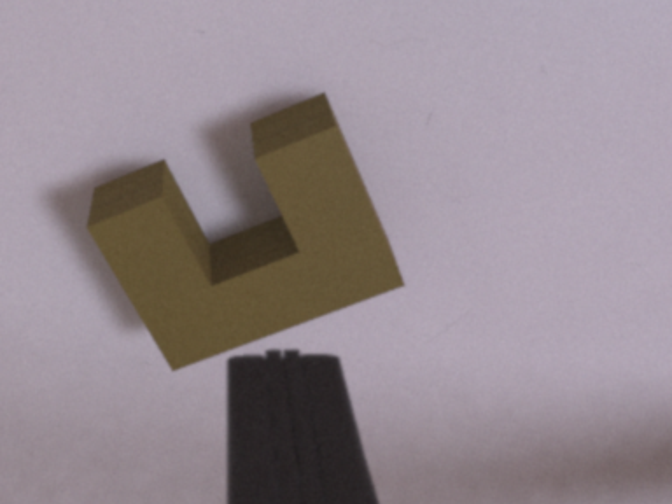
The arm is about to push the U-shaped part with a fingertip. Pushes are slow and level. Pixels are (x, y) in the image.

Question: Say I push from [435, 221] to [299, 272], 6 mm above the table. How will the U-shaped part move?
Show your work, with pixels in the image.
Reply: In the image, it goes mostly left.
The center of mass is at [250, 244]. Projected to the push's height, it's at [249, 233].
The push's line passes below the center of mass.
Pushing left, below the center of mass, turns it clockwise.
Answer: It slides, and turns clockwise by about 25° (seen from above).
